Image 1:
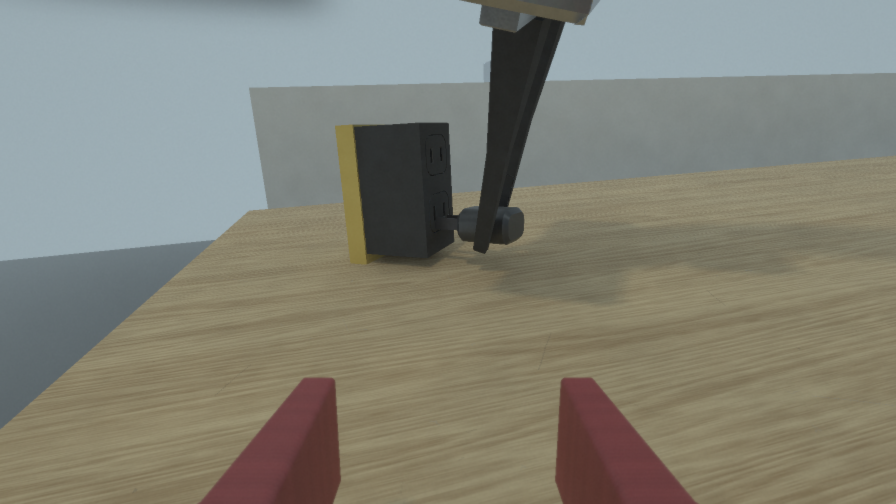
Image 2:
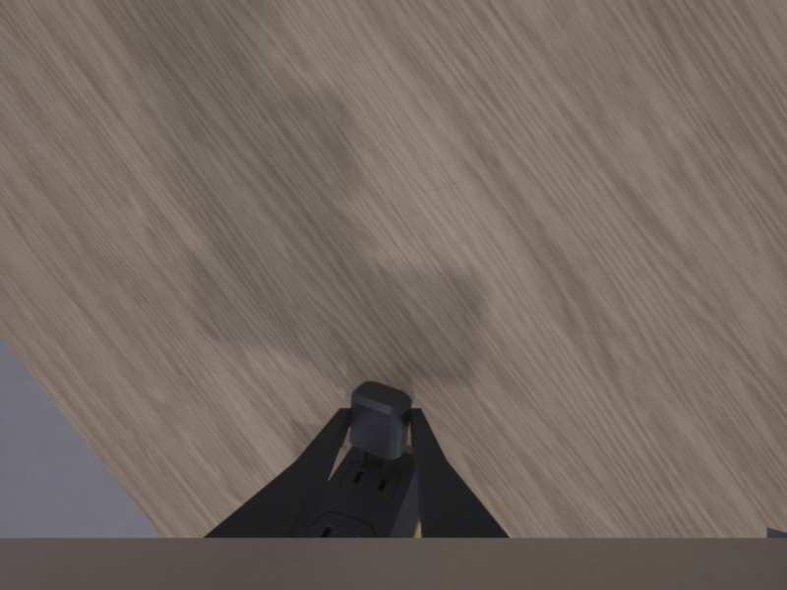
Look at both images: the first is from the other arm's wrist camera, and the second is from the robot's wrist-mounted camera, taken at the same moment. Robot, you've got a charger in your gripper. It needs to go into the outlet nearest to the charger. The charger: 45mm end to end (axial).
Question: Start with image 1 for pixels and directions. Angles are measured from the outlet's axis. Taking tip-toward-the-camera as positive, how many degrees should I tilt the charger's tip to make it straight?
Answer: 6 degrees
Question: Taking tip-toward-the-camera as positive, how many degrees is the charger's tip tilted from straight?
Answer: -6 degrees
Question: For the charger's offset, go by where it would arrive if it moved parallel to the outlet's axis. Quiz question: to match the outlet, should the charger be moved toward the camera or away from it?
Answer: Toward it
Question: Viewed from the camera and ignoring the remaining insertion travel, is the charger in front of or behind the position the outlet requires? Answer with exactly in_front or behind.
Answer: behind
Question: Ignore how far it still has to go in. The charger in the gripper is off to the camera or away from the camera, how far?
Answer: Away from the camera, 1.1 mm.
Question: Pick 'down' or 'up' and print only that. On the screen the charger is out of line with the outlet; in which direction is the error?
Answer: down
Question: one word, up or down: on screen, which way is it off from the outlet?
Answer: down
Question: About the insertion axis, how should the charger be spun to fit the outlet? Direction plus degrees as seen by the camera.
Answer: CCW 4°
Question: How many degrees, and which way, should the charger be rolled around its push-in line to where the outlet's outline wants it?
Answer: 4° counterclockwise.
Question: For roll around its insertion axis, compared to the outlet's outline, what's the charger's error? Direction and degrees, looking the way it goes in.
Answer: Clockwise 4°
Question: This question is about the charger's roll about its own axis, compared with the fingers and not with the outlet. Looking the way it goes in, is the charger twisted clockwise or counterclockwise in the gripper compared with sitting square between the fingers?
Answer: It's twisted clockwise in the gripper.
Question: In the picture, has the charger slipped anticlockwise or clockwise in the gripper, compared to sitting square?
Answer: clockwise
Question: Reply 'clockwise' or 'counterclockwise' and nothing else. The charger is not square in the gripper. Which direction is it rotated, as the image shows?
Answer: clockwise
